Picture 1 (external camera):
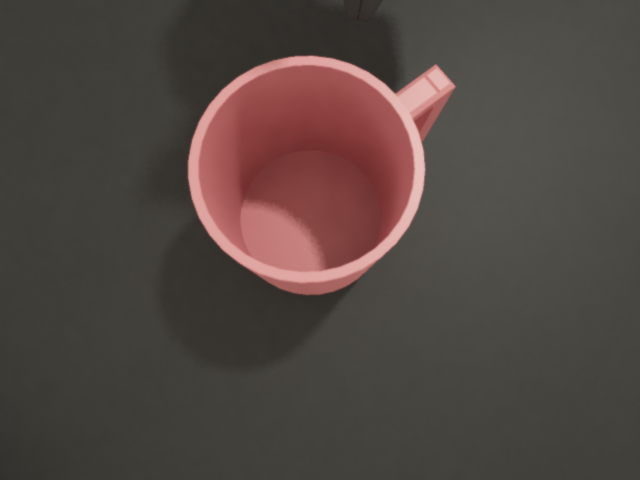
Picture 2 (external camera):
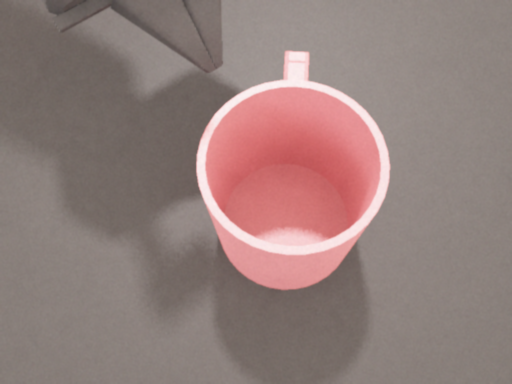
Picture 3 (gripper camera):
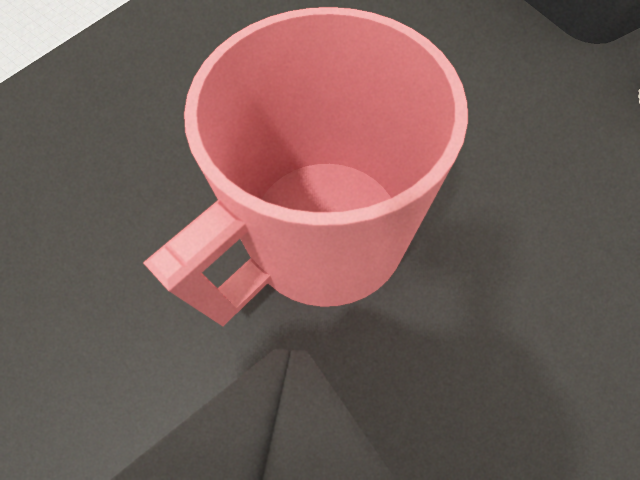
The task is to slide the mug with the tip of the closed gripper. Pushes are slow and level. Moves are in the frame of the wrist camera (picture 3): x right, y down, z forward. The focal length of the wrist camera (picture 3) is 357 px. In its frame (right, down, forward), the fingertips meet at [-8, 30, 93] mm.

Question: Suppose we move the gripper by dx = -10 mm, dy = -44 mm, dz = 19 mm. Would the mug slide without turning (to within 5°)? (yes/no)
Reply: no
